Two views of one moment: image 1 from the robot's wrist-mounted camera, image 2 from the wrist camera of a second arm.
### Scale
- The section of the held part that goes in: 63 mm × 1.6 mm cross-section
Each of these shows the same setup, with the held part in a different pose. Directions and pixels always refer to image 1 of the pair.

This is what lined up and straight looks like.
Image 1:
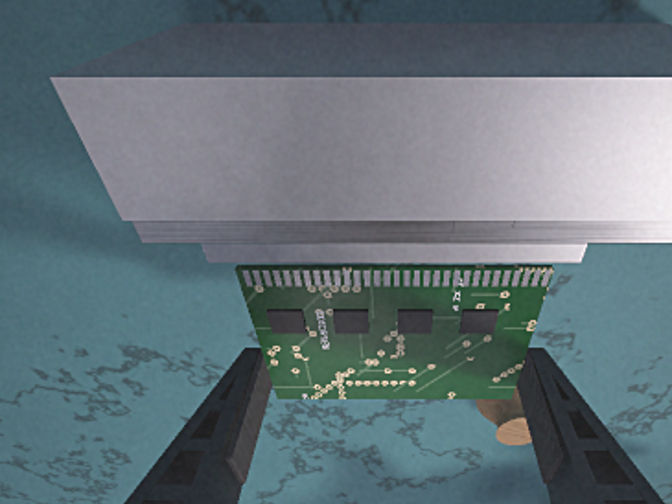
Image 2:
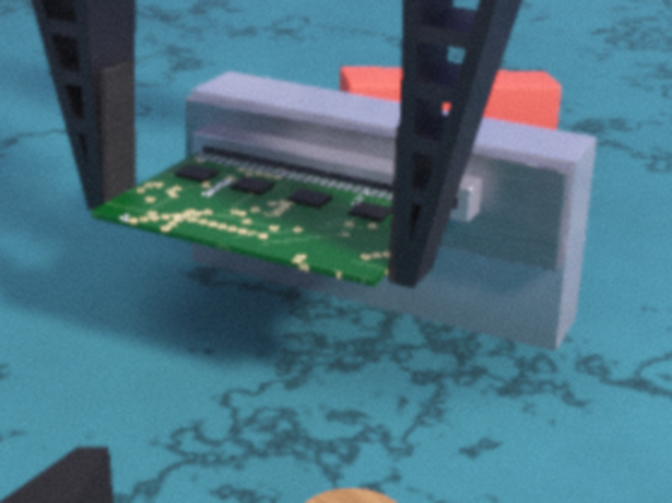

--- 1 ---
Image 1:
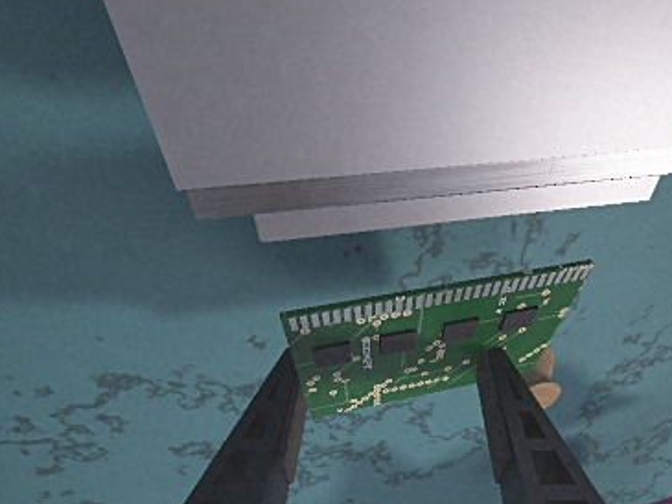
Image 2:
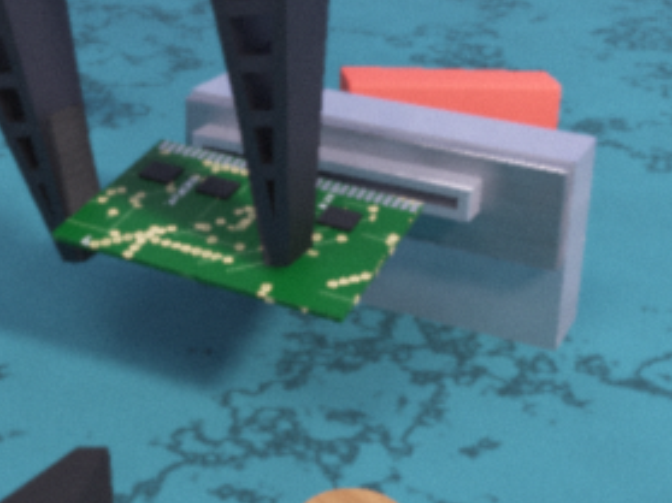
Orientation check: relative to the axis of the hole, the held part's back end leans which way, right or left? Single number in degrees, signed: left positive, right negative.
4
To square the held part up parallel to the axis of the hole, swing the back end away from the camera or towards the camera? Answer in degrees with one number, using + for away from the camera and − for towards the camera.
-10
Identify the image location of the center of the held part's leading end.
[446, 286]
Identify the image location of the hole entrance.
[461, 210]

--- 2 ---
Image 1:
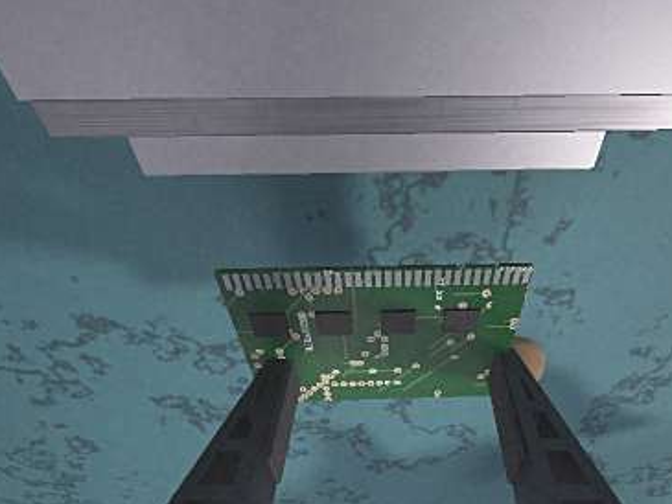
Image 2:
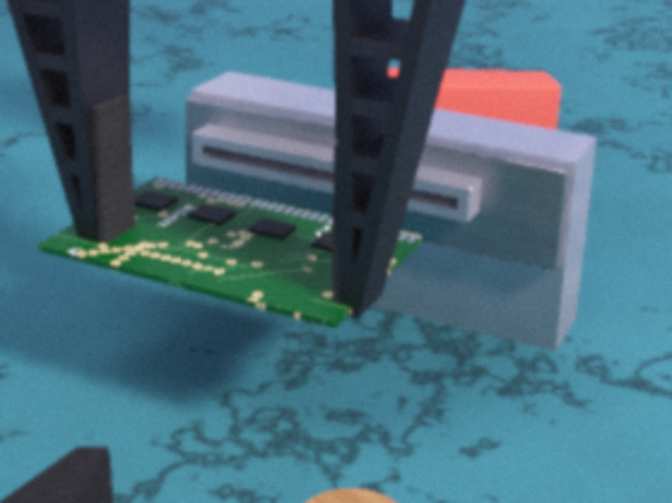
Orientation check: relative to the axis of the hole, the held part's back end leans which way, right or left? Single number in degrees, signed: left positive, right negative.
0
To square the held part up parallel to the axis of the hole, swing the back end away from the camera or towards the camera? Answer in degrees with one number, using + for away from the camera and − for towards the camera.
0
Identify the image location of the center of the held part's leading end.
[375, 267]
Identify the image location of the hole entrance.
[371, 163]

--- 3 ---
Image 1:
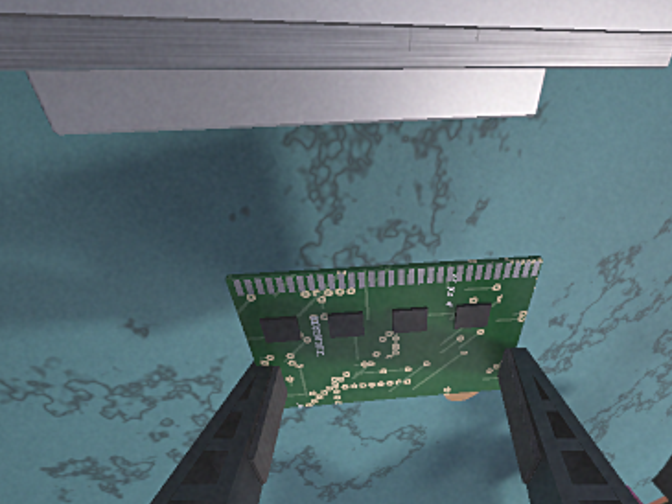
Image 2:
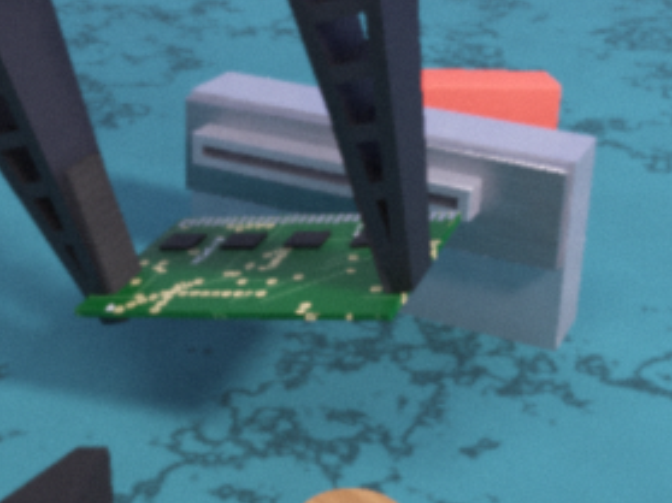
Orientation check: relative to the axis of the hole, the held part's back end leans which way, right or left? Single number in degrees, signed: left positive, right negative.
-2
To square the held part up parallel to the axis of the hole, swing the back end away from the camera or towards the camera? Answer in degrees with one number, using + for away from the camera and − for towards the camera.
-4
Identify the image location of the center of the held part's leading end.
[388, 266]
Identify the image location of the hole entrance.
[326, 118]
